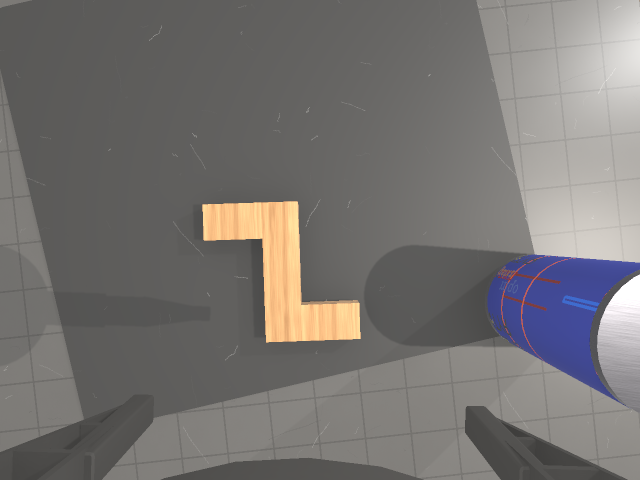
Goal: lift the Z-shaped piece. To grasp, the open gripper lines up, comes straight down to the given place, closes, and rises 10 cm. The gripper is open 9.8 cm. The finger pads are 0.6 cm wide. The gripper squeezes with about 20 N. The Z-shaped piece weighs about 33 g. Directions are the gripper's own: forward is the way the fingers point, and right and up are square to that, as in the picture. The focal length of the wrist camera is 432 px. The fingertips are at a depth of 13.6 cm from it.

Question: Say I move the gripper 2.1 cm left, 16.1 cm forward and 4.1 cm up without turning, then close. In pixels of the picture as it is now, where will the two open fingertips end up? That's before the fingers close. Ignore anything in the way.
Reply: (213, 254) and (355, 260)

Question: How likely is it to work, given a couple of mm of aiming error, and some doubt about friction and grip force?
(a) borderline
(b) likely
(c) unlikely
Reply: b

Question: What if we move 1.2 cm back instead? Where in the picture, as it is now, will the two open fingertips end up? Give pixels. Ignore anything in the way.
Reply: (138, 425) and (479, 437)

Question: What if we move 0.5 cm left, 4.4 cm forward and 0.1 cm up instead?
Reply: (183, 364) and (417, 372)

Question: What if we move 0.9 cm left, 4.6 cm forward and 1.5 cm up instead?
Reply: (175, 329) and (408, 337)
